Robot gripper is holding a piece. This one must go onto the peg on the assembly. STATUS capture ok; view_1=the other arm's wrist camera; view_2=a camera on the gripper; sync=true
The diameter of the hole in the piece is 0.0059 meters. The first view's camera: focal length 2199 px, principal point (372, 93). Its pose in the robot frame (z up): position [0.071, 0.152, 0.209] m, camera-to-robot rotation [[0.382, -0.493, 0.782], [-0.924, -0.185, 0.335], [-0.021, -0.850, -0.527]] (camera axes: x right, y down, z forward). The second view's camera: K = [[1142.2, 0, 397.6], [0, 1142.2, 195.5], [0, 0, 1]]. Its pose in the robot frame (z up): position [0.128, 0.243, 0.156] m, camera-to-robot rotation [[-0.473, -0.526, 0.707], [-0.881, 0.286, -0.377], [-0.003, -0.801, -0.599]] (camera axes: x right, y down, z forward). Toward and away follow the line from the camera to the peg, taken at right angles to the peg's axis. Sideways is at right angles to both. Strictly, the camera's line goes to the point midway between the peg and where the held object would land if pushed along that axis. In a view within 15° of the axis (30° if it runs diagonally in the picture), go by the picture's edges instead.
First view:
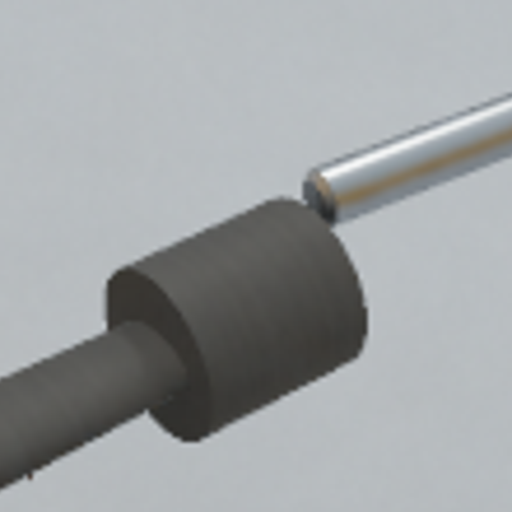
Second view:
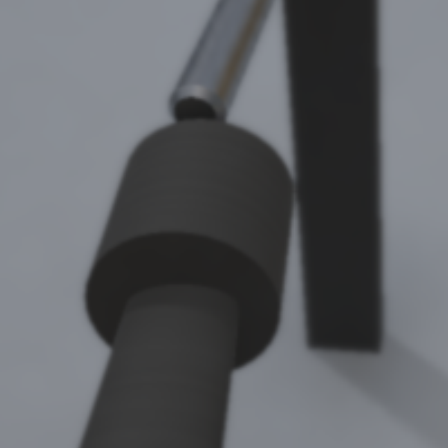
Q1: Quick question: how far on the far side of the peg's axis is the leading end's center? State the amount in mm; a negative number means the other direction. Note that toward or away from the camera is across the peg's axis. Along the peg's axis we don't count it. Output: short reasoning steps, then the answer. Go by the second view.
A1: The second view: leading end at (209, 189), peg at (195, 115)
The first view: leading end at (312, 279), peg at (313, 201)
Let g be the gap along the axis, d the offset away from the second view's camera, and s the offset to the right in the second view
s ≈ 3.8 mm
In the second view it looks 5.8 mm out along the axis: 0.59 g + 0.81 d - 0.02 s = 5.8
In the first view it looks 2.6 mm out along the axis: 0.91 g + 0.38 d - 0.19 s = 2.6
Solving: g = 0.9 mm, d = 6.6 mm
Answer: 6.6

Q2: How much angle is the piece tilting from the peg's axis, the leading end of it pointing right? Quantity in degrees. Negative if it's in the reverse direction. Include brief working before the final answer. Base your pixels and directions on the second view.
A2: Leading end at (209, 189)
20 mm back along its center line: (176, 337)
If it were straight, that would be at (151, 338)
The difference has a component of 22.9 px right
At about 12.73 px/mm, that's 22.9 / 12.73 = 1.8 mm
Its tail end leans asin(1.8 / 20) = 5° that way, so its leading end points left
Answer: -5

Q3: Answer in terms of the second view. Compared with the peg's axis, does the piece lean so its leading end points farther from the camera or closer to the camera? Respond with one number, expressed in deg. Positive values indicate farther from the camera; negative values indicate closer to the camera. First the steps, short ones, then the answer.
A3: Leading end at (209, 189)
20 mm back along its center line: (176, 337)
If it were straight, that would be at (151, 338)
The difference has a component of 9.0 px closer to the camera
At about 8.77 px/mm, that's 9.0 / 8.77 = 1.0 mm
Its tail end leans asin(1.0 / 20) = 3° that way, so its leading end points farther from the camera
Answer: 3

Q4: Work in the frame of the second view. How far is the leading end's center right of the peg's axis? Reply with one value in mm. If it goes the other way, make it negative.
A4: 3.8
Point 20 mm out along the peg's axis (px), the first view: (108, 280)
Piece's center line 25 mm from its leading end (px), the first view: (72, 397)
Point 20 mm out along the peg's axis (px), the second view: (131, 256)
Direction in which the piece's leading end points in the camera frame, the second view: [0.00, -0.59, 0.81]
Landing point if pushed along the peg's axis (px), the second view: (212, 183)
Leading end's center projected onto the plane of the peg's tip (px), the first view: (321, 276)
